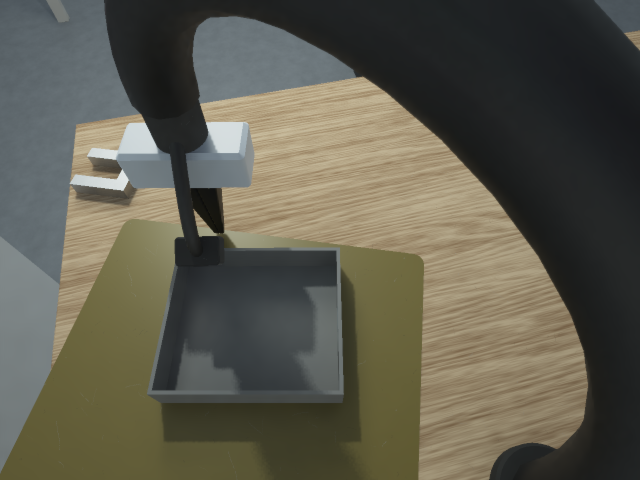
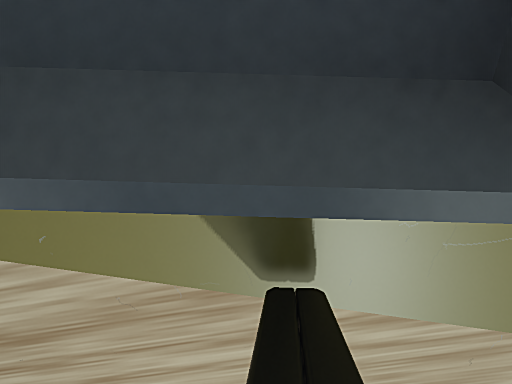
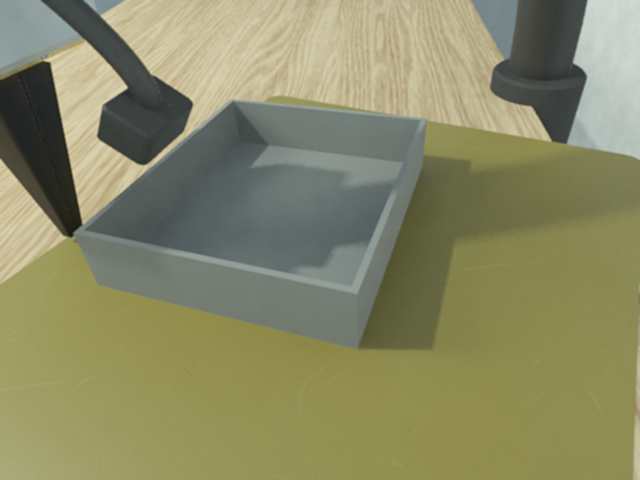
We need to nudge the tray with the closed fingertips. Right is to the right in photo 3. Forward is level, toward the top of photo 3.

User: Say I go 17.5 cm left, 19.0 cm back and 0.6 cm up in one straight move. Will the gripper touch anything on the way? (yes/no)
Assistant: yes
